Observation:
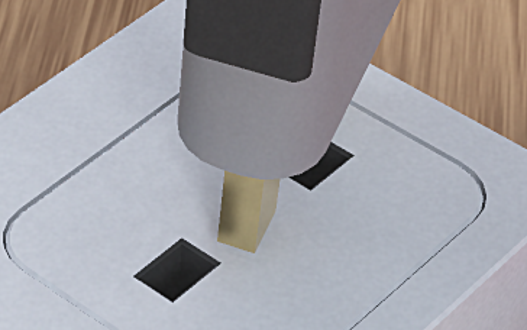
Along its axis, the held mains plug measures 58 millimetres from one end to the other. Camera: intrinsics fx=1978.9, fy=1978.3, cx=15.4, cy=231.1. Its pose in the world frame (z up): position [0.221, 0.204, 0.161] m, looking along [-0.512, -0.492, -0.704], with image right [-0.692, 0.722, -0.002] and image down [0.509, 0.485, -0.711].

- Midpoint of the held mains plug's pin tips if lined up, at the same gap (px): (247, 208)

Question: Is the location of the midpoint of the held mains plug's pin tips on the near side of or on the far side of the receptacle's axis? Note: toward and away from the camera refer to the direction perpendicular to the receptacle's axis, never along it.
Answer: Far side

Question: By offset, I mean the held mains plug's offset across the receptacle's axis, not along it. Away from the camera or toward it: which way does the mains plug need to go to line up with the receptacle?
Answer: toward
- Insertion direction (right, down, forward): [0.00, 0.71, 0.70]

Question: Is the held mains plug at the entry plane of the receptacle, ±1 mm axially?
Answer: Yes

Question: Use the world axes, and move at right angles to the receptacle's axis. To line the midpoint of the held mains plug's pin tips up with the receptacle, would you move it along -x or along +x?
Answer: +x
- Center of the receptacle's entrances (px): (247, 214)

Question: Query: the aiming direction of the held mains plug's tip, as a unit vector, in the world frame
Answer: [-0.03, -0.03, -1.00]

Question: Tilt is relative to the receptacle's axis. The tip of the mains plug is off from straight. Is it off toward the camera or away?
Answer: away

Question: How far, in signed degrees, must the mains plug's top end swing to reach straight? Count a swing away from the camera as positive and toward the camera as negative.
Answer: +3°
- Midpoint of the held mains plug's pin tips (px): (282, 159)

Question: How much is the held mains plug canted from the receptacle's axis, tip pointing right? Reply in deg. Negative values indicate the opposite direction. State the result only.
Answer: 0

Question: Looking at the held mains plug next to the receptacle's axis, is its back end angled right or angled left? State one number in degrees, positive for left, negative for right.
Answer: 0

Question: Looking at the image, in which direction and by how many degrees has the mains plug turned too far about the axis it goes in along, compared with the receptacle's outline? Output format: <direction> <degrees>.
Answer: counterclockwise 19

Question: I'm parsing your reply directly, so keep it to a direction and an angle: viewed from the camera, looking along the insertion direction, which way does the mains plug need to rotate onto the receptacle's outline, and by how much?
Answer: clockwise 19°
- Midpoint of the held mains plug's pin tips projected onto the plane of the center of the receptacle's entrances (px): (281, 164)
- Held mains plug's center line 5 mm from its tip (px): (286, 125)

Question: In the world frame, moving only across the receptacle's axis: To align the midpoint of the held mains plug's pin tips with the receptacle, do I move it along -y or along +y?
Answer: +y

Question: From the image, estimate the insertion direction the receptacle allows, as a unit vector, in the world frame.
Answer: [0.00, 0.00, -1.00]

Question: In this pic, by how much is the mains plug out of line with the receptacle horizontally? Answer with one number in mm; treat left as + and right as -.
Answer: -2.9 mm
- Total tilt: 3°
